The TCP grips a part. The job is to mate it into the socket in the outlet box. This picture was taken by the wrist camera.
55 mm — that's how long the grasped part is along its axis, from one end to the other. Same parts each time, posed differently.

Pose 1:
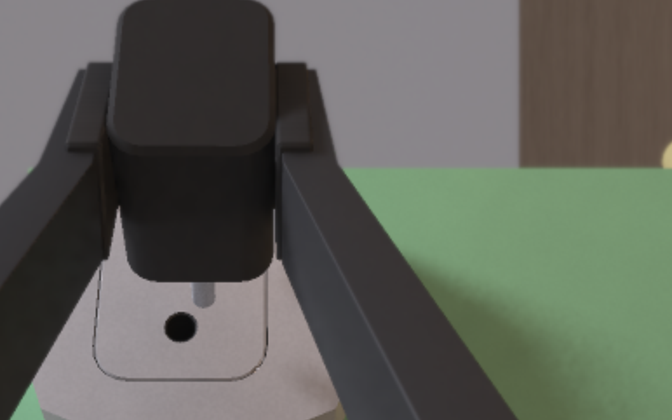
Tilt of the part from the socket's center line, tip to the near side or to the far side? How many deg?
0.9° to the near side
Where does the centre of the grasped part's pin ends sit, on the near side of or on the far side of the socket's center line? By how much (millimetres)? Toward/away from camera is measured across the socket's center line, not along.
0.8 mm to the far side

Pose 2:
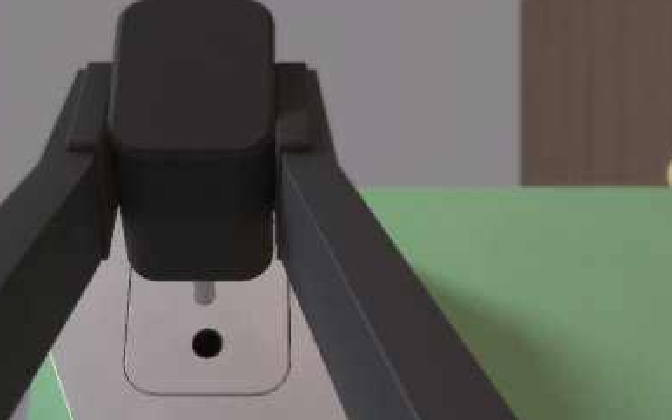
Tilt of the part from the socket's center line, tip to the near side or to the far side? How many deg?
0.0°
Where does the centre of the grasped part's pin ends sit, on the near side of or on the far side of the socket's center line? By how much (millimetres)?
0.0 mm

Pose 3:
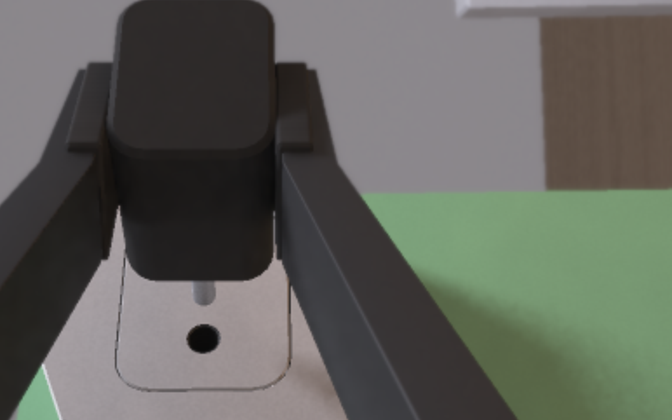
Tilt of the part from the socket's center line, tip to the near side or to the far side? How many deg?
5.6° to the far side
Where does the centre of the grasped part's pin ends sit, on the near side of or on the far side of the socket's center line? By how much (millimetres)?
4.1 mm to the far side

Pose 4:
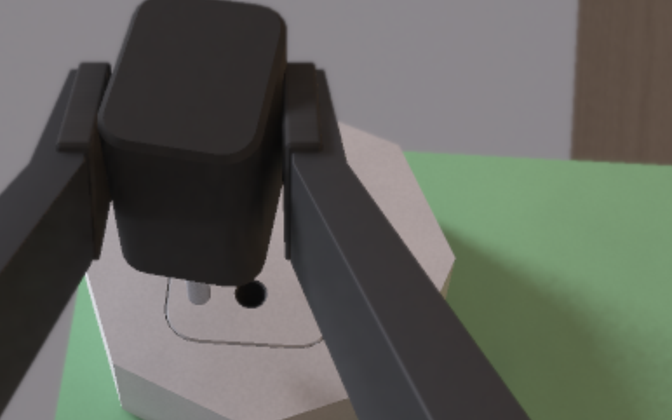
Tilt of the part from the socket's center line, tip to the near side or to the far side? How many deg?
0.1° to the near side
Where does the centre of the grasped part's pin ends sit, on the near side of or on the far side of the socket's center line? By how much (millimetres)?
5.5 mm to the near side

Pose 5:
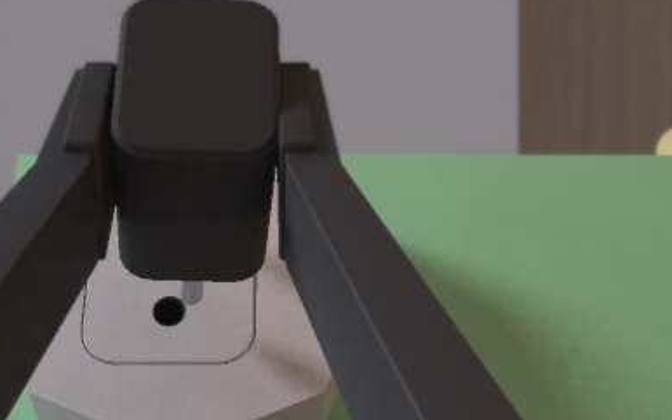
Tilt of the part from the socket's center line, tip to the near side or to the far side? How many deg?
0.7° to the far side

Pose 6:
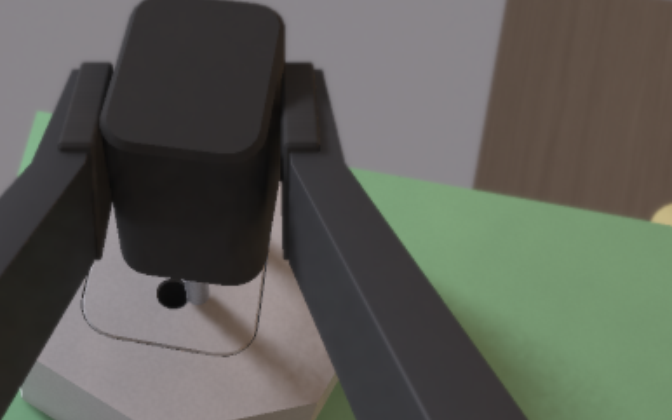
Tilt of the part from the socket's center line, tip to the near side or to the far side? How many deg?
1.0° to the far side

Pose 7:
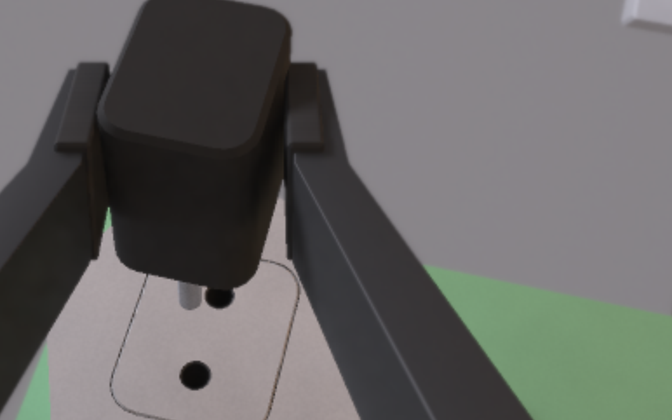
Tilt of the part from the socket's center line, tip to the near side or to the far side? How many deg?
0.2° to the far side
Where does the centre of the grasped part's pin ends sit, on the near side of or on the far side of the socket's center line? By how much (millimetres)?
0.5 mm to the far side

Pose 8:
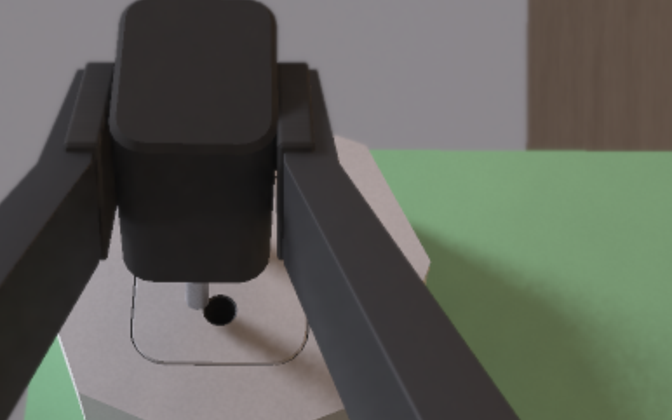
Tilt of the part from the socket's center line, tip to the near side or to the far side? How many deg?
2.2° to the near side
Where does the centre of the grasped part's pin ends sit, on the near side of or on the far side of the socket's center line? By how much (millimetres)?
1.1 mm to the far side
